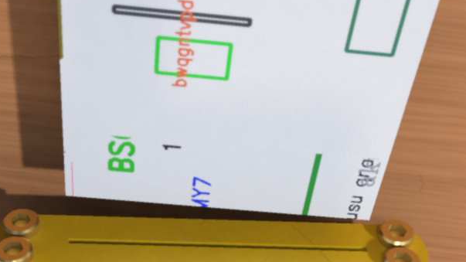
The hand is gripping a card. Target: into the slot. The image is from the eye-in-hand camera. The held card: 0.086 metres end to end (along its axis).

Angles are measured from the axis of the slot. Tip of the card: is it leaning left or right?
Left.
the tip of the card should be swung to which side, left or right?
right
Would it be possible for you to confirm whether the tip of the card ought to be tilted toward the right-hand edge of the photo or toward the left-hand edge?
It ought to be tilted toward the right-hand edge.
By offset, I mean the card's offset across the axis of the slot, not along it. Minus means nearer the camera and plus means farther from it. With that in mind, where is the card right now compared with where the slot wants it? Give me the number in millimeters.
+2.3 mm
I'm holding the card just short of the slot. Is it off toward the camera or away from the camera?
It's off away from the camera.
